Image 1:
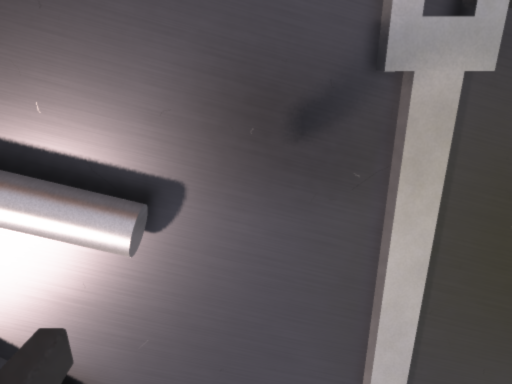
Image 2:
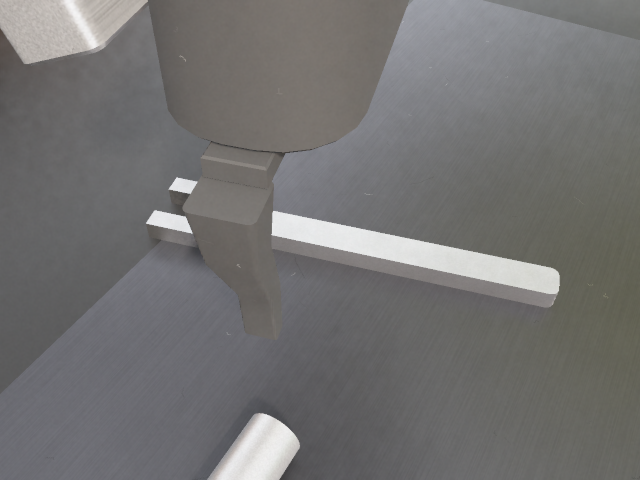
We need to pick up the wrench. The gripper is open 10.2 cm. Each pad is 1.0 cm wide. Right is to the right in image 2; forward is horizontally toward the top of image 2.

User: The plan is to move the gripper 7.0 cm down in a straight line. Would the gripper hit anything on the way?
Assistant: Yes.
